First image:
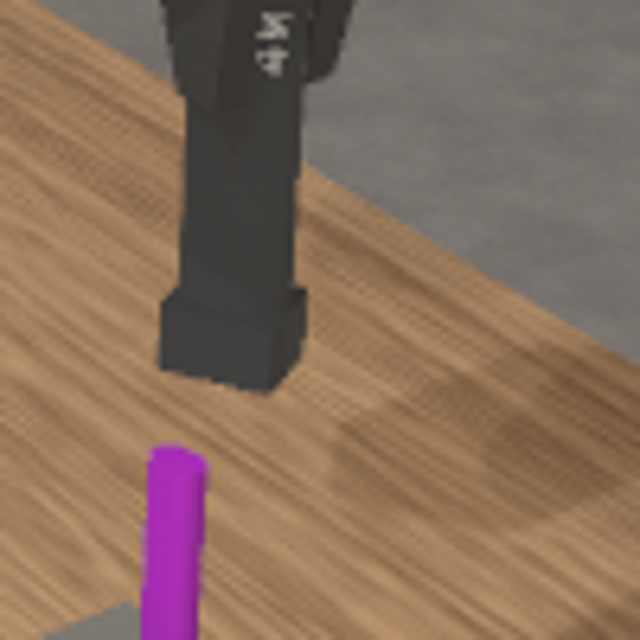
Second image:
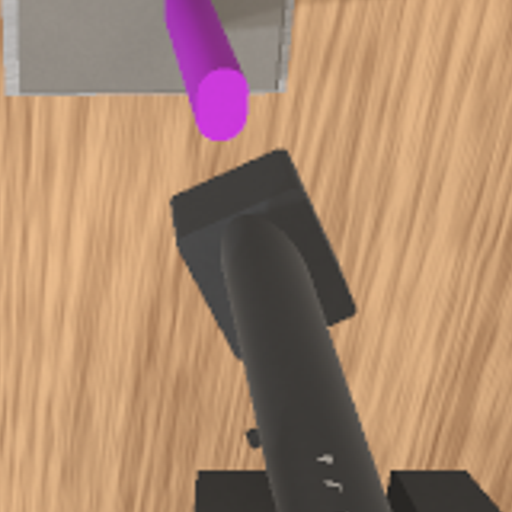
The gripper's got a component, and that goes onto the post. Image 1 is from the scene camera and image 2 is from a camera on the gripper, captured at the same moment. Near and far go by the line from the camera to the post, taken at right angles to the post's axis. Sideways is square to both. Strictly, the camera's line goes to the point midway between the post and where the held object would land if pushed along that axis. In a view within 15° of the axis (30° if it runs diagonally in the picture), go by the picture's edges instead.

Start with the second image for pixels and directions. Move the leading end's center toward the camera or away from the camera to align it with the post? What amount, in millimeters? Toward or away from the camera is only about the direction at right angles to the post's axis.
Toward, 7.4 mm

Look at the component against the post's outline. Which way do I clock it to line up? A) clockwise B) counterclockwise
A

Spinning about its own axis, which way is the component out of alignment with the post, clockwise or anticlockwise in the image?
It's out anticlockwise.

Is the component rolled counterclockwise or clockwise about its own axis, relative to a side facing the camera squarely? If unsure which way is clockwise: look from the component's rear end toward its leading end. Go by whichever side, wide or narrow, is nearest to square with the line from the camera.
Counterclockwise

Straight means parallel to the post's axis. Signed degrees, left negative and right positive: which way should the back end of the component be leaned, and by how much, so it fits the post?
+2°

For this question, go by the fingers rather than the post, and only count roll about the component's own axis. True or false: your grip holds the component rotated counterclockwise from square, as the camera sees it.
True

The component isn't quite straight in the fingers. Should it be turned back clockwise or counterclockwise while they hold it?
It should be turned back clockwise, 27 degrees.

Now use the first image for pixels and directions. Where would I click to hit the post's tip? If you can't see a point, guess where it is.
[178, 459]

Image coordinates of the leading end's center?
[231, 361]

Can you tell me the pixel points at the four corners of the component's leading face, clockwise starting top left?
[192, 325], [306, 352], [271, 398], [154, 370]

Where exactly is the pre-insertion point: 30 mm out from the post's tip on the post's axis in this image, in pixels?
[189, 259]

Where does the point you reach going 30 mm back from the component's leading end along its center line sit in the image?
[241, 155]

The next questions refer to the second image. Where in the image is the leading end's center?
[255, 232]

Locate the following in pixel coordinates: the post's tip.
[222, 105]

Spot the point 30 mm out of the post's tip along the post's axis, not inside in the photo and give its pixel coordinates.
[265, 223]

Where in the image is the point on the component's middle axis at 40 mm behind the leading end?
[325, 481]

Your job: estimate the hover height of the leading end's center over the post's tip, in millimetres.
17.7 mm

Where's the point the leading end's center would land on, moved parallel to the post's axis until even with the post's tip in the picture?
[231, 164]

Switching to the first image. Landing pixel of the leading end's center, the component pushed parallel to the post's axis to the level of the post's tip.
[223, 478]

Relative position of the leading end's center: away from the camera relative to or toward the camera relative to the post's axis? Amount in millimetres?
Toward, 4.3 mm

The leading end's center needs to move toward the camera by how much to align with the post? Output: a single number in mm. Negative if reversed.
-4.3

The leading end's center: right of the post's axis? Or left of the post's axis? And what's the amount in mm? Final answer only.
Right, 6.2 mm

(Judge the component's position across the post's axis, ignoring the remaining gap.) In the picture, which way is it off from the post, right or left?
right
